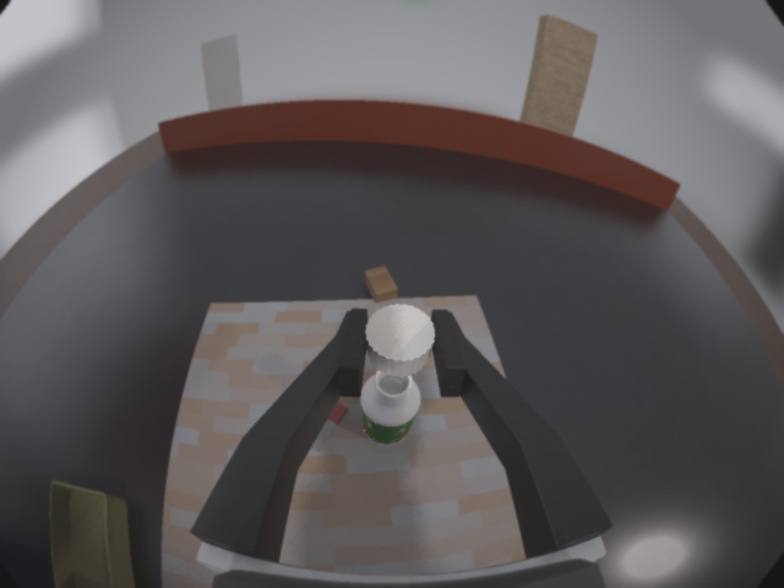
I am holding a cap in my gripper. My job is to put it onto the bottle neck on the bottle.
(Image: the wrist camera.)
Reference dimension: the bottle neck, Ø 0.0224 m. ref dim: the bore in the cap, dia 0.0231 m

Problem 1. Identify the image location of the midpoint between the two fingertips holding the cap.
[399, 322]
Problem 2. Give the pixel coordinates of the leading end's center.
[398, 348]
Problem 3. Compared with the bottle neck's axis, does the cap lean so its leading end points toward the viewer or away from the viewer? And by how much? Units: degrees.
1° away
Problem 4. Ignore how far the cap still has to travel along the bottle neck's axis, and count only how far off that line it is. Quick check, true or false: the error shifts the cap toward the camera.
True
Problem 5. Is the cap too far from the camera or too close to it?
Too close to the camera, by 6 mm.
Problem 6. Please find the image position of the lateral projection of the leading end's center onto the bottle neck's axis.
[400, 337]
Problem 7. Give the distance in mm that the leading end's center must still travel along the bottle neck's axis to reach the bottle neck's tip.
45 mm
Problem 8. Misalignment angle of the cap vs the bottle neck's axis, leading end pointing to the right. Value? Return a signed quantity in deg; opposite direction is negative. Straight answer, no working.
2
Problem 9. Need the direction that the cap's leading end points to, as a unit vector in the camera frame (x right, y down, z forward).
[-0.02, 0.69, 0.73]
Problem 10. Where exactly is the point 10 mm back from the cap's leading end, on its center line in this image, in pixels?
[400, 335]
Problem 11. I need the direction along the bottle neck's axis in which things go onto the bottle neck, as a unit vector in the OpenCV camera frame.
[-0.06, 0.70, 0.72]
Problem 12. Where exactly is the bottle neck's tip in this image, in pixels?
[393, 380]
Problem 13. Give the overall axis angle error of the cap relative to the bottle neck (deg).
2
